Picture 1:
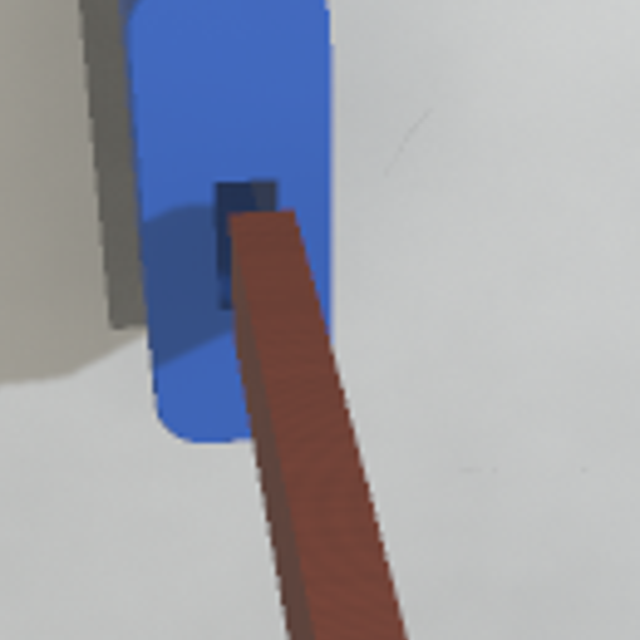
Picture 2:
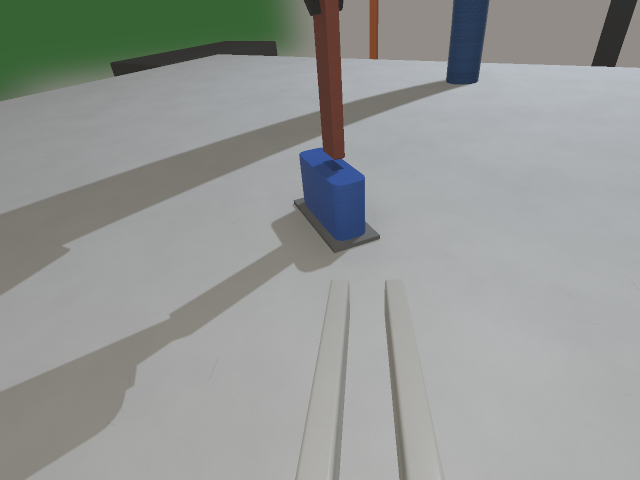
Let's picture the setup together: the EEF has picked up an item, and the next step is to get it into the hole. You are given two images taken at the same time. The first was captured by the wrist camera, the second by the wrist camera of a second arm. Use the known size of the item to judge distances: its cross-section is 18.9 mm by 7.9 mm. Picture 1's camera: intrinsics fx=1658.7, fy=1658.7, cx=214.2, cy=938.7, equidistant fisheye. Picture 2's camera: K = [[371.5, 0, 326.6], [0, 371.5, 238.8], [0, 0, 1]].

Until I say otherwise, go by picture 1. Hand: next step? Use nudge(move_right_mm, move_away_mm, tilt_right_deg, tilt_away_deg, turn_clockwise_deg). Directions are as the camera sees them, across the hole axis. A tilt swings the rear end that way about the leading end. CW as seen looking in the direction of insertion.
nudge(-1.0, -0.3, 0, 0, 0)
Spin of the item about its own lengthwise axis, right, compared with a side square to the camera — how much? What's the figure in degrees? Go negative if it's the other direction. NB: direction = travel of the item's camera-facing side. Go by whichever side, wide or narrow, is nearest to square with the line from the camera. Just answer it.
9.7
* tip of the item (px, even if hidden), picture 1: [262, 273]
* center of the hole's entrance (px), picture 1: [248, 245]
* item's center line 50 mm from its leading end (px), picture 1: [316, 514]
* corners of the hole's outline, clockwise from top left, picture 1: [213, 183], [278, 178], [280, 305], [219, 310]
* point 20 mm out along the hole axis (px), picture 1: [265, 325]
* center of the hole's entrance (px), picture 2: [332, 165]
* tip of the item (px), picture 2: [333, 155]
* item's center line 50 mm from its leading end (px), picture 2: [329, 77]
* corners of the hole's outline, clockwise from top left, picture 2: [322, 162], [332, 159], [344, 168], [333, 171]
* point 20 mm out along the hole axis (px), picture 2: [331, 137]
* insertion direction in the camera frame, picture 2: [0.07, 0.83, 0.56]
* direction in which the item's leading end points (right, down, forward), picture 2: [0.07, 0.83, 0.56]
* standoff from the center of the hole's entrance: 7 mm
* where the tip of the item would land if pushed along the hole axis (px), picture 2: [334, 165]
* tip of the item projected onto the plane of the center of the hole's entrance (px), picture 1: [256, 246]
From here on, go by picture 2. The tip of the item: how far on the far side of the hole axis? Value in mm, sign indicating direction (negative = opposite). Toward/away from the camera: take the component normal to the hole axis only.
0
